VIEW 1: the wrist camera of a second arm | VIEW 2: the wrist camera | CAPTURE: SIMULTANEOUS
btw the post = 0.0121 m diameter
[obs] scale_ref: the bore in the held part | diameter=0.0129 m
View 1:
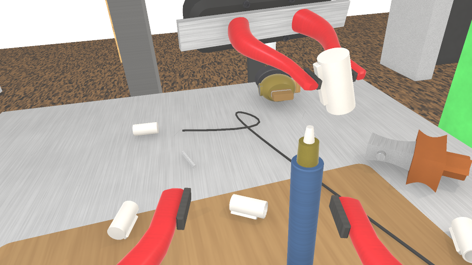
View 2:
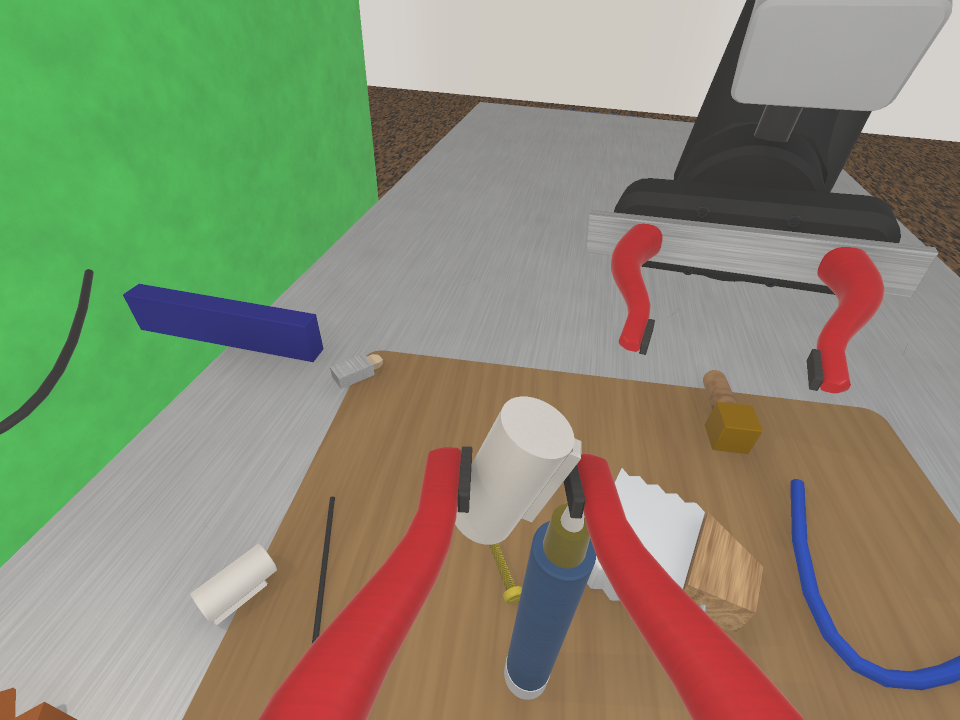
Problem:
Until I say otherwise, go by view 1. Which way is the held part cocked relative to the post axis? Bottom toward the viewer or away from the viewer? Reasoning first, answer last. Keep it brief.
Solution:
If it were straight, the held part would be seen about 65° from end-on
It's seen about 54° from end-on
Its back end leans 65 - 54 = 11° toward the viewer, so its bottom points away from the viewer
Answer: away
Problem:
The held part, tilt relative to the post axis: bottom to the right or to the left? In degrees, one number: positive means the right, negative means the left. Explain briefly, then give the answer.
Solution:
Bottom at [340, 106]
30 mm back along its center line: [333, 59]
If it were straight, that would be at [347, 53]
The difference has a component of 13.7 px to the left
At about 2.06 px/mm, that's 13.7 / 2.06 = 6.7 mm
Its back end leans asin(6.7 / 30) = 13° that way, so its bottom points to the right
Answer: 13
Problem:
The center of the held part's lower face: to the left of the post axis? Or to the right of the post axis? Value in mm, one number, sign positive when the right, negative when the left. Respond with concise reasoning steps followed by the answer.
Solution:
Bottom at [340, 106], post at [310, 126]
Gap along the axis ≈ 3.5 mm
Pushed straight on, it lands at [340, 112]
Its miss has a component of 28.3 px to the right
Scale that way ≈ 1.9 px/mm
Offset = 28.3 / 1.9 = 14.9 mm
Answer: 14.9
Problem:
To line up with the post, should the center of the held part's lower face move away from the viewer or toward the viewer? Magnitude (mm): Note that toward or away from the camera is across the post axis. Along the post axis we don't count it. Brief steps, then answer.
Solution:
View 1: bottom at [340, 106], post at [310, 126]
View 2: bottom at [481, 513], post at [578, 502]
Let g be the gap along the axis, d the offset away from view 1's camera, and s the offset to the right in view 1
s ≈ 14.9 mm
In view 1 it looks 12.5 mm out along the axis: 0.87 g + 0.48 d - 0.02 s = 12.5
In view 2 it looks -10.2 mm out along the axis: 0.58 g - 0.78 d + 0.24 s = -10.2
Solving: g = 3.5 mm, d = 20.3 mm
Answer: toward, 20.3 mm
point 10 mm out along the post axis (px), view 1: [311, 109]
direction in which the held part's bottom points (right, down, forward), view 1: [0.32, 0.75, 0.58]
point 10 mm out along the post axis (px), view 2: [585, 478]
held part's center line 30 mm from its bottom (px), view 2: [533, 433]
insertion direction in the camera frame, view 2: [-0.04, 0.76, 0.64]
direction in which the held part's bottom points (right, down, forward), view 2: [-0.33, 0.73, 0.60]
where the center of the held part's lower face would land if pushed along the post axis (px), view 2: [481, 521]
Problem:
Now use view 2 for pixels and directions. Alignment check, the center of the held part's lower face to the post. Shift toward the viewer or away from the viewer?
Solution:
away
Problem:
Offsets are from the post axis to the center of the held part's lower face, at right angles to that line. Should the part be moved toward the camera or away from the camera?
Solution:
away from the camera
